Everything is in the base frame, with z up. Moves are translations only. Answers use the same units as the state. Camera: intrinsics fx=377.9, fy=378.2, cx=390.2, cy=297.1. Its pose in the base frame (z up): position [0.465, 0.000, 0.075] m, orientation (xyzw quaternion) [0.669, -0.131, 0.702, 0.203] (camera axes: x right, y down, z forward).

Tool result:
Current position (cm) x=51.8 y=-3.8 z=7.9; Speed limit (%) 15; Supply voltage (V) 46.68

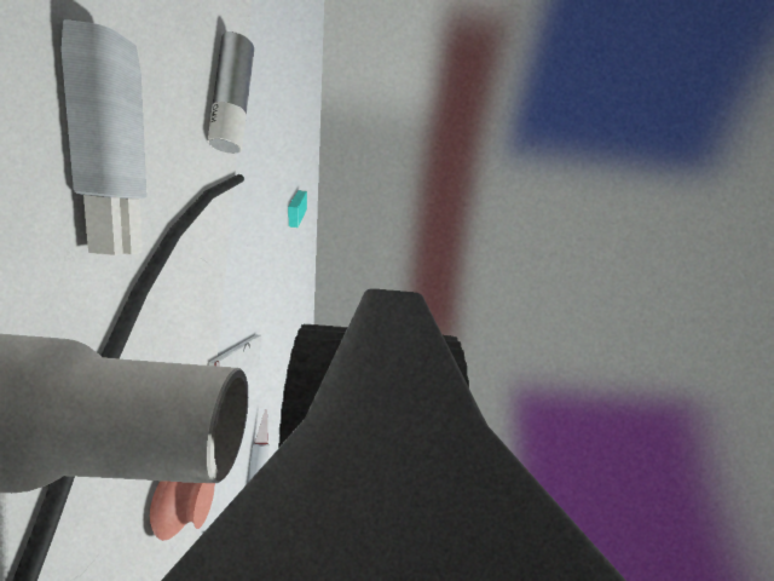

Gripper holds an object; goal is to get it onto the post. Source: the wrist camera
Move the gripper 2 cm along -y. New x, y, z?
x=51.8 y=-5.8 z=7.9
